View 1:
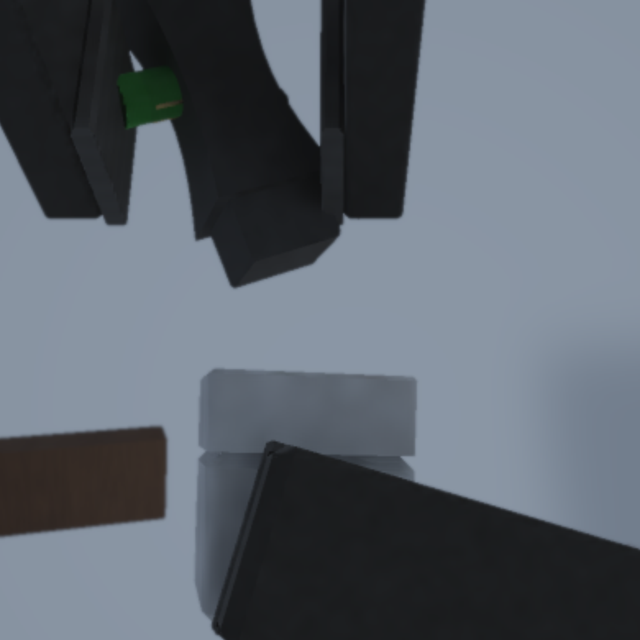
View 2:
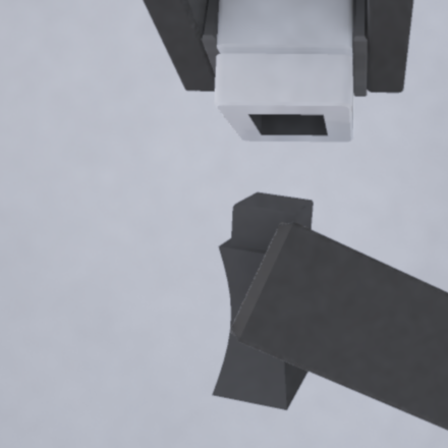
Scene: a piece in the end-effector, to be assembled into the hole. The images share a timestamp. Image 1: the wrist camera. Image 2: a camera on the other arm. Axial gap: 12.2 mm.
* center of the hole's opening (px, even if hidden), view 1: (301, 376)
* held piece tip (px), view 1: (285, 263)
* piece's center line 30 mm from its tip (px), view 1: (182, 3)
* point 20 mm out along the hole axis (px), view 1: (307, 185)
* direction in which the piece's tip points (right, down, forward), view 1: [0.37, 0.93, -0.02]
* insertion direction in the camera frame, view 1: [-0.03, 1.00, -0.01]
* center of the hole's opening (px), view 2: (290, 125)
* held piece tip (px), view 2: (275, 201)
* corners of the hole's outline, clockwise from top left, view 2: (247, 113), (323, 114), (328, 135), (261, 135)
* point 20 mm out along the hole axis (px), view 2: (287, 249)
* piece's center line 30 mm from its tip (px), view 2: (263, 368)
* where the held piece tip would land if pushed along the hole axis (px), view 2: (277, 128)
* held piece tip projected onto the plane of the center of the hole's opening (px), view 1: (282, 377)
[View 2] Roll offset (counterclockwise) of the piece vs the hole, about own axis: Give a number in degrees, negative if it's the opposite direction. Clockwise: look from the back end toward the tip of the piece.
+9
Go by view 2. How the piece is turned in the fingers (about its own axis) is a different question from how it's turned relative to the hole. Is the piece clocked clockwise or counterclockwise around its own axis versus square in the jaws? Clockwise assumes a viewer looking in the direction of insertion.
counterclockwise
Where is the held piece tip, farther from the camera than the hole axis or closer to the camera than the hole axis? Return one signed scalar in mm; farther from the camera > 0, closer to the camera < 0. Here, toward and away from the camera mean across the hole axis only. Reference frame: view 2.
+2.0
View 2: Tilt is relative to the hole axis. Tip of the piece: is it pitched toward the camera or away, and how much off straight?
Toward, 23°
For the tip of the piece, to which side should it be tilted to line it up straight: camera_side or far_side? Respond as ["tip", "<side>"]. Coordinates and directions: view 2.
["tip", "far_side"]
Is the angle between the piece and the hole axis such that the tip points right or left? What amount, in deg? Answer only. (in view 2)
right, 2°
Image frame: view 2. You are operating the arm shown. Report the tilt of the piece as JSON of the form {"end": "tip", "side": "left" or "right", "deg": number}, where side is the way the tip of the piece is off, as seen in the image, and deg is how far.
{"end": "tip", "side": "right", "deg": 2}
